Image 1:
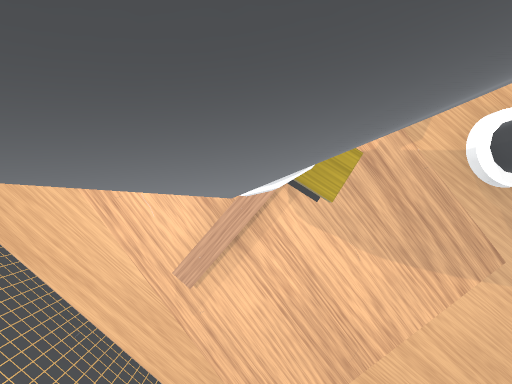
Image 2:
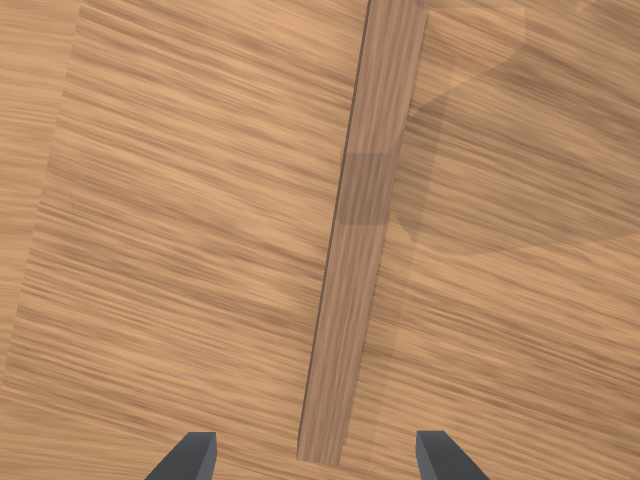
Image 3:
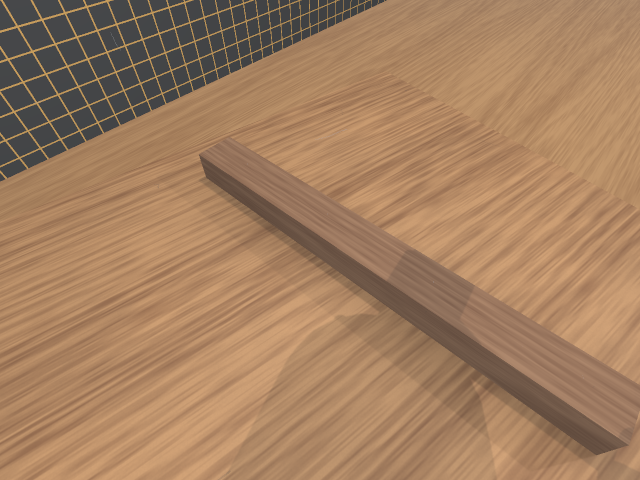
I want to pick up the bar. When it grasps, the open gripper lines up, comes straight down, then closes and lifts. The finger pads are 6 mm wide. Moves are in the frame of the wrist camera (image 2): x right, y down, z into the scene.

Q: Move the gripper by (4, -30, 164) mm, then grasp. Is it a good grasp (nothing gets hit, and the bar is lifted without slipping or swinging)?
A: No.

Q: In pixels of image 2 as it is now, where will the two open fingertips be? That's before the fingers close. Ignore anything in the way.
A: (288, 261) and (363, 261)
